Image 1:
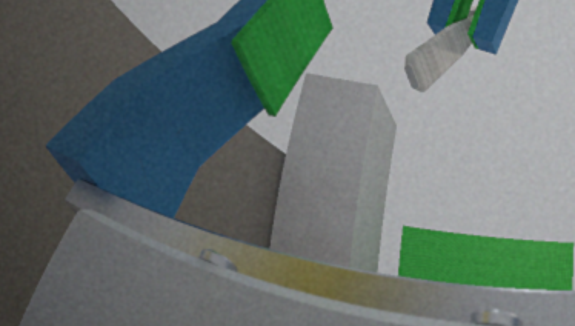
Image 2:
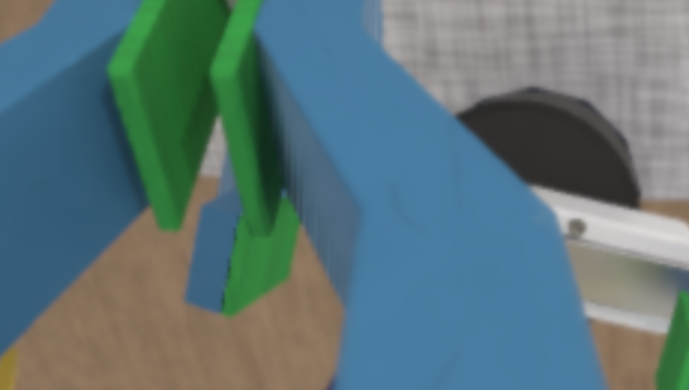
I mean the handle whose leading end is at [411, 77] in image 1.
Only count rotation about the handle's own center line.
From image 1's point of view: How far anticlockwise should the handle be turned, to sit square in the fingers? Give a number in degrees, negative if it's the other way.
-32

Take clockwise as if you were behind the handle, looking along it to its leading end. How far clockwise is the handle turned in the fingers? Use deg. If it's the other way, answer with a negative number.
+32

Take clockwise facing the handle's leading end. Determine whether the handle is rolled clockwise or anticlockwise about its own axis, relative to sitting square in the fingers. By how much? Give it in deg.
anticlockwise, 32°
